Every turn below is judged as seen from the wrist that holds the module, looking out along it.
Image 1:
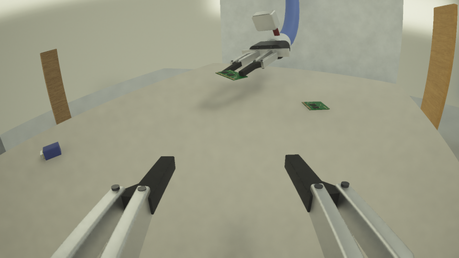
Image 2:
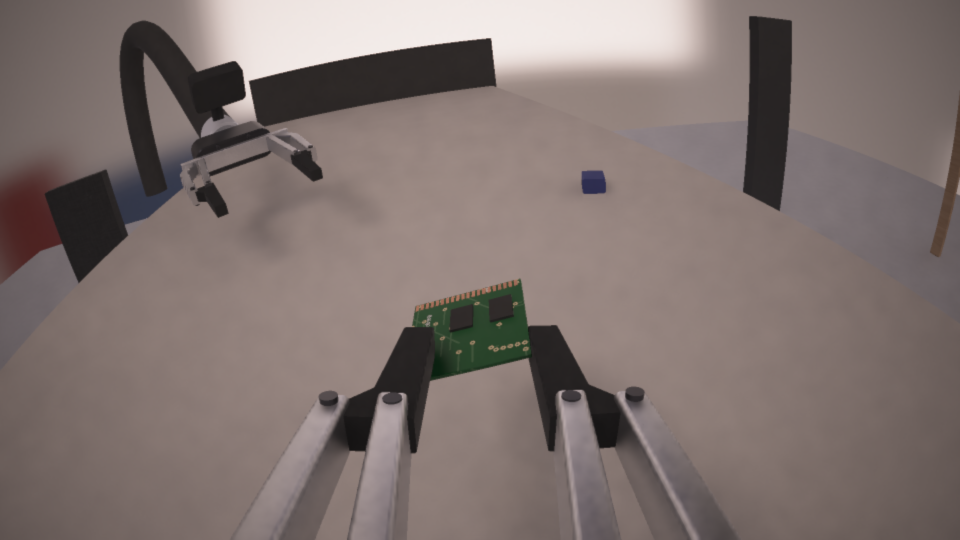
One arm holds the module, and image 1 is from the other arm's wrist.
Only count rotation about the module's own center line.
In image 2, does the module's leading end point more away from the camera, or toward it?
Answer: Away
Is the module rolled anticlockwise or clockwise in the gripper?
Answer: Anticlockwise
